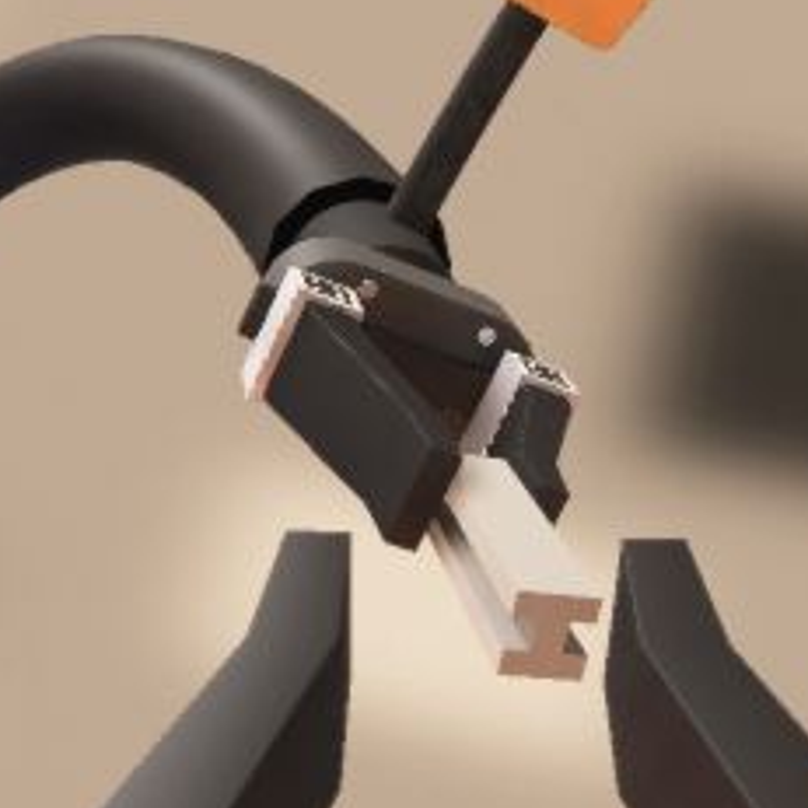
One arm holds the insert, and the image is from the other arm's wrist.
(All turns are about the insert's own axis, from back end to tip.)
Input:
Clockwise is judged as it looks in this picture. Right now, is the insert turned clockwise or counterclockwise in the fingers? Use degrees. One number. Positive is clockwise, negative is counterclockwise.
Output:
-12
